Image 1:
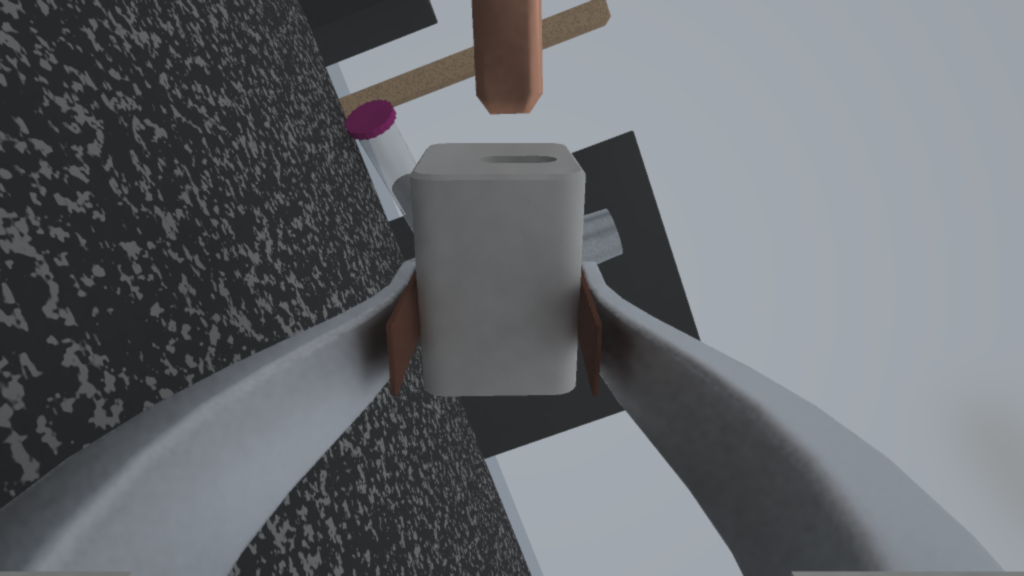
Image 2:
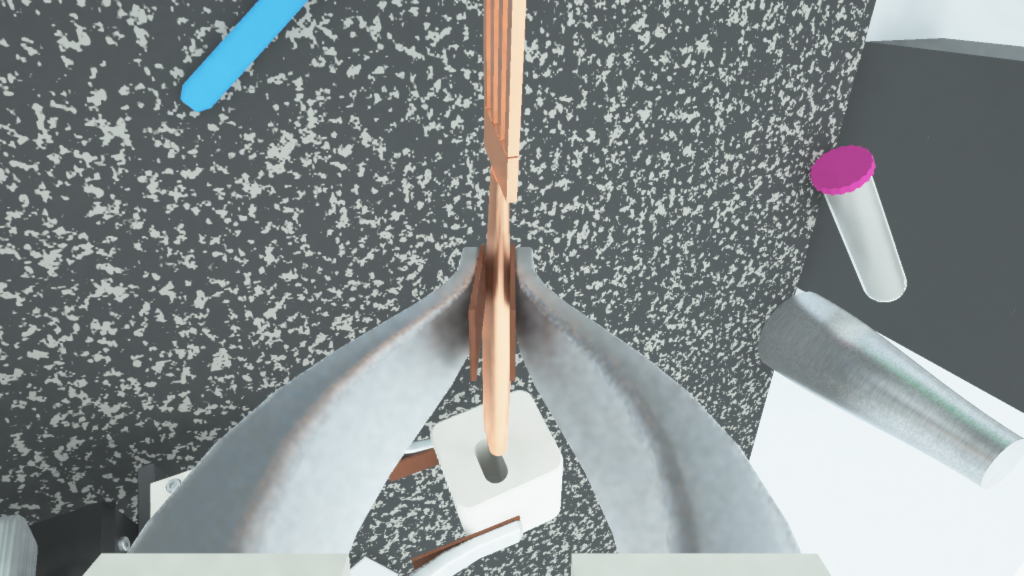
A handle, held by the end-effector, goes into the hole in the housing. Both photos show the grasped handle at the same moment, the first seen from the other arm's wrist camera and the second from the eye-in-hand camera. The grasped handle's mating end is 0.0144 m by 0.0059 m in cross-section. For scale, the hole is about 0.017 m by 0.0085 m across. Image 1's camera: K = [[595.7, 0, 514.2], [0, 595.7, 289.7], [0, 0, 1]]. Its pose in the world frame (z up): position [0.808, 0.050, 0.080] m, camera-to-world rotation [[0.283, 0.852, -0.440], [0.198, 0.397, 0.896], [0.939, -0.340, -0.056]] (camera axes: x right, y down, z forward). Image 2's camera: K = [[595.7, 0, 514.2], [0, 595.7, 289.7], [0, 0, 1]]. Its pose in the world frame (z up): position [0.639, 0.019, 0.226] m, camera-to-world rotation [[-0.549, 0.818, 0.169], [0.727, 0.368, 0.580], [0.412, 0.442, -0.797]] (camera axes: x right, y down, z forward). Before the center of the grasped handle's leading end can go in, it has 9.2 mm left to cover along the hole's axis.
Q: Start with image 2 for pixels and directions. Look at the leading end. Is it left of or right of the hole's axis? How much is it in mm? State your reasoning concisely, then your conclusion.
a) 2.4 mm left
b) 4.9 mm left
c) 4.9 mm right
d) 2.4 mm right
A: Leading end at x=494, y=441, hole at x=490, y=460
Gap along the axis ≈ 9.2 mm
Pushed straight in, it lands at x=496, y=452
Its miss has a component of 6.8 px right
Scale that way ≈ 2.88 px/mm
Offset = 6.8 / 2.88 = 2.4 mm
So: d

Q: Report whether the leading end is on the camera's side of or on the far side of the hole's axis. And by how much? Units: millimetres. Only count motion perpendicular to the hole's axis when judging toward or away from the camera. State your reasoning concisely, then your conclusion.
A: Image 2: leading end at x=494, y=441, hole at x=490, y=460
Image 1: leading end at x=509, y=113, hole at x=518, y=159
Let g be the gap along the axis, d the offset away from image 2's camera, and s the offset to the right in image 2
s ≈ 2.4 mm
In image 2 it looks 5.6 mm out along the axis: 0.38 g + 0.92 d - 0.01 s = 5.6
In image 1 it looks 9.6 mm out along the axis: 0.98 g + 0.04 d + 0.17 s = 9.6
Solving: g = 9.3 mm, d = 2.3 mm
So: 2.3 mm to the far side

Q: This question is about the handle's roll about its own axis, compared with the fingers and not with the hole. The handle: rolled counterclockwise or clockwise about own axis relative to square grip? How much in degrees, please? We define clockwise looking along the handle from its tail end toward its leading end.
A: 15 degrees counterclockwise

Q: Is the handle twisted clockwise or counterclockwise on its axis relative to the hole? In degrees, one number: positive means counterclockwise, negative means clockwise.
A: -9

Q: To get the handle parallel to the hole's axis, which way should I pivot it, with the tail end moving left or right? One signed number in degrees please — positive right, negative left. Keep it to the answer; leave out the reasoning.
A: -5

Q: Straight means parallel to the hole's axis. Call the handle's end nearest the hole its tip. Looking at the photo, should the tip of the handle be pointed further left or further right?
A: It should be pointed further right.

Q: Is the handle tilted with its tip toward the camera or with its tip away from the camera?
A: It's tilted 3° with its tip toward the camera.

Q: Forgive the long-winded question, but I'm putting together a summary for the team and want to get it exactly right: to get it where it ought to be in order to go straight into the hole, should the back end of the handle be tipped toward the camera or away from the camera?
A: Toward
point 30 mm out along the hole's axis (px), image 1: x=518, y=6
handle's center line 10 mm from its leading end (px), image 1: x=508, y=64
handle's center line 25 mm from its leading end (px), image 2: x=495, y=403
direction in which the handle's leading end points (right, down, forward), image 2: [-0.03, 0.67, 0.74]
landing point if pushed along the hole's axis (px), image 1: x=509, y=156

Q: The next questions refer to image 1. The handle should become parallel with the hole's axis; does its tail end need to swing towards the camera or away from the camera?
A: towards
